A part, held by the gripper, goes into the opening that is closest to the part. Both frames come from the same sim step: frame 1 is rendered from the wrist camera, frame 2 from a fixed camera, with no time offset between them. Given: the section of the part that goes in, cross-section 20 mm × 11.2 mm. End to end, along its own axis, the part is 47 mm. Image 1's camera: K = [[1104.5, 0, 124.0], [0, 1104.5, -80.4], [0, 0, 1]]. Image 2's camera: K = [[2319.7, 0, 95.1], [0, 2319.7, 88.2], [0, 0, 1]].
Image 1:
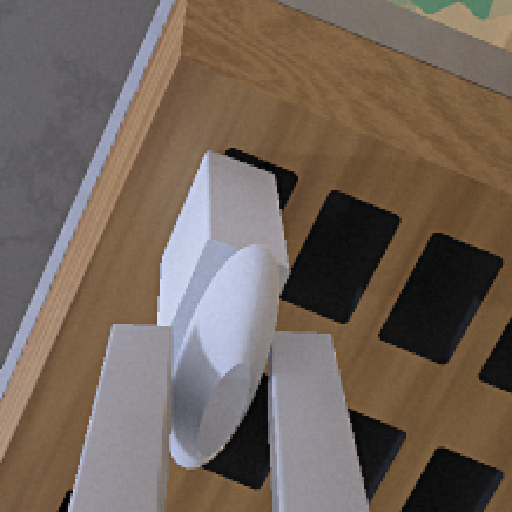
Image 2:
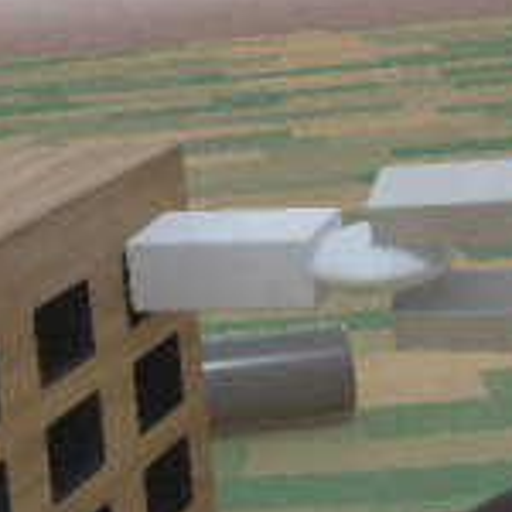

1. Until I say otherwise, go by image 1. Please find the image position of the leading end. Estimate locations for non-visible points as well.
(217, 216)
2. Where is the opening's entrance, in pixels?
(237, 216)
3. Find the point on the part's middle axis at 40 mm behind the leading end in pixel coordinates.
(222, 372)
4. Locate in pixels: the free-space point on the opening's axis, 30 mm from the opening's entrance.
(239, 334)
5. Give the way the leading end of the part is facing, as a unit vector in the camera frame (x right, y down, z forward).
[0.07, -0.20, 0.98]
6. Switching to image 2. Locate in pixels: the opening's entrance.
(148, 278)
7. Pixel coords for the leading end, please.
(148, 261)
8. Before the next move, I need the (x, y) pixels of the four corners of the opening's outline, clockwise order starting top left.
(121, 255), (167, 227), (174, 299), (128, 331)
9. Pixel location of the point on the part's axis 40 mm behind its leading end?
(401, 256)
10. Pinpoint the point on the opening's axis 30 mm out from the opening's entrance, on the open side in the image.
(333, 276)
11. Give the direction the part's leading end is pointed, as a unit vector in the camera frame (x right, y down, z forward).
[-0.94, 0.04, 0.34]
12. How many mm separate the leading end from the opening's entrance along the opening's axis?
0.6 mm
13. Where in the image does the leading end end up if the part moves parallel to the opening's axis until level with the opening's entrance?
(144, 261)
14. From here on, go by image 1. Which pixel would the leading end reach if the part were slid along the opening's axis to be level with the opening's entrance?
(217, 214)
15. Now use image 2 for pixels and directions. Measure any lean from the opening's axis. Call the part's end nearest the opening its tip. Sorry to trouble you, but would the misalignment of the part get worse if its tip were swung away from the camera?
No
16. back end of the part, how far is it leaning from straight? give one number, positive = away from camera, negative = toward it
+3°
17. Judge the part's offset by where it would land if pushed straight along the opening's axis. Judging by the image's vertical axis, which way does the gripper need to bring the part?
Down
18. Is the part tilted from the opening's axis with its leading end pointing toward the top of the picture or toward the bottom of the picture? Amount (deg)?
0°
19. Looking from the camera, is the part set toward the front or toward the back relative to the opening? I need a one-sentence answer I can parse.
It is set toward the front.
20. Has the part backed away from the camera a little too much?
No
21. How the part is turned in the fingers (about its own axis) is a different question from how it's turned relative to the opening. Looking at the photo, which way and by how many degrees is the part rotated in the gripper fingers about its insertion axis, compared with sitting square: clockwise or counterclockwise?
clockwise, 21°
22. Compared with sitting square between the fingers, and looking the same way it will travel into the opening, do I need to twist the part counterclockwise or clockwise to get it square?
counterclockwise
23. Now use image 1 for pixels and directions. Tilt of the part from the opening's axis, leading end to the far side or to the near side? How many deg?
far side, 2°
